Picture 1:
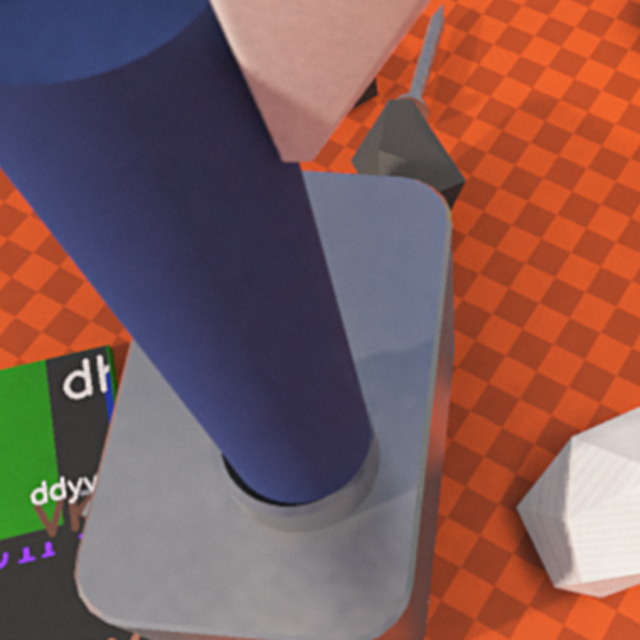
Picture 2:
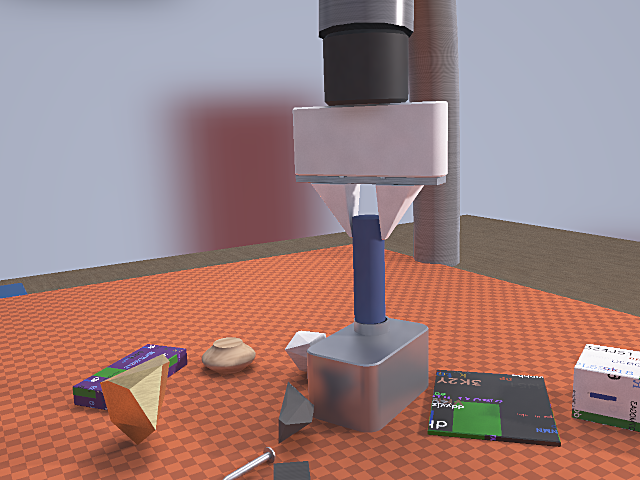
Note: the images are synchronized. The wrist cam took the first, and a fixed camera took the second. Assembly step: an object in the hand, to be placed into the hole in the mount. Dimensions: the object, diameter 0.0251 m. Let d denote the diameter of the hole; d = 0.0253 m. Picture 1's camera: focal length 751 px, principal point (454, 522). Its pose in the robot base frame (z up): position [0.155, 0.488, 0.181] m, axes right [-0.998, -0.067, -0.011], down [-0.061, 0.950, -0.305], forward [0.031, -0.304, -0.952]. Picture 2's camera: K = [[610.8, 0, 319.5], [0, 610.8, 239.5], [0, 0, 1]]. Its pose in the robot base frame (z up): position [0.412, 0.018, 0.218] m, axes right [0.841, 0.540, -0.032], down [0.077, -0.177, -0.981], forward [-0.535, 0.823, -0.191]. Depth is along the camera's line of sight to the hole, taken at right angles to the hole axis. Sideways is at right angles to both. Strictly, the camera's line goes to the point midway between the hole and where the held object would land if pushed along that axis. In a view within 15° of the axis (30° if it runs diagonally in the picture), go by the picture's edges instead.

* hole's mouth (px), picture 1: (292, 439)
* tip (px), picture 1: (300, 435)
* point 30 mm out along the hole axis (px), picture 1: (245, 350)
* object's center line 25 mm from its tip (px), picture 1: (264, 364)
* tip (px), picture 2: (369, 318)
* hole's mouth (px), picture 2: (371, 319)
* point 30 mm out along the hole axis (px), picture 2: (371, 283)
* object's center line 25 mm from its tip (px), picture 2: (369, 289)
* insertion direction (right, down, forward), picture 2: [0.03, 0.98, 0.19]
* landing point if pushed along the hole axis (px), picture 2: (369, 319)
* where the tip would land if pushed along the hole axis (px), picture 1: (300, 436)
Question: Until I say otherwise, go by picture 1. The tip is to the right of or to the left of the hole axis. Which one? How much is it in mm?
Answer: 1.4 mm right
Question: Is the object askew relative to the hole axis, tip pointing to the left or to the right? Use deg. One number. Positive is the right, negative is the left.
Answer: 0.0
